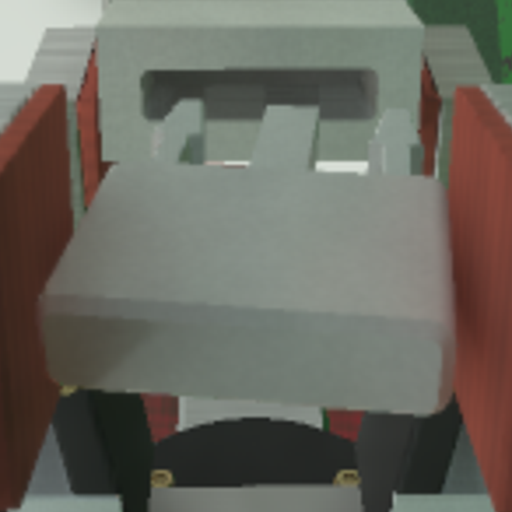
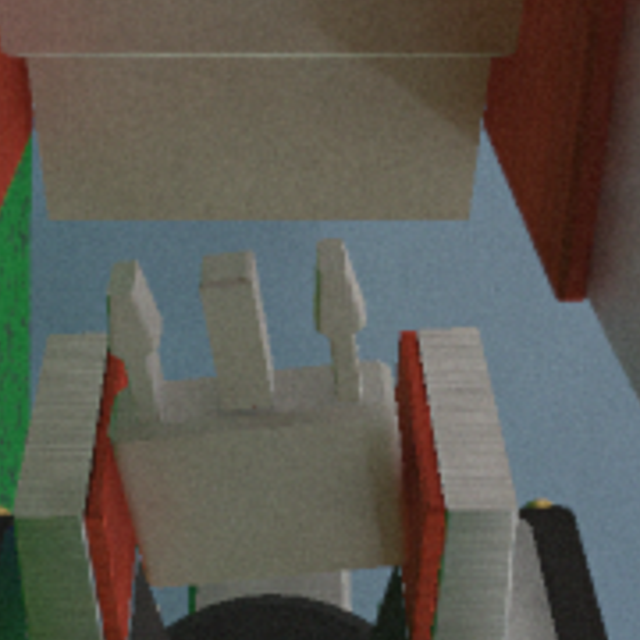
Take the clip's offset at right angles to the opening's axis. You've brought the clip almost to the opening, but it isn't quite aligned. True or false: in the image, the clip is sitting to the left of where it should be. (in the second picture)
True
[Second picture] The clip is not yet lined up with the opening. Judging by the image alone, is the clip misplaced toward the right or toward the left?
Toward the left
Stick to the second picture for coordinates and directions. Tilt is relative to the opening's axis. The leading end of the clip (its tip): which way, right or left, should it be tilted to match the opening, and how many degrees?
Right, 8°
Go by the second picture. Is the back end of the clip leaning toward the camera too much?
Yes
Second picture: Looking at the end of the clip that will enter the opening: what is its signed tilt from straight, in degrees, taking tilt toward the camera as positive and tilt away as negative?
-8°
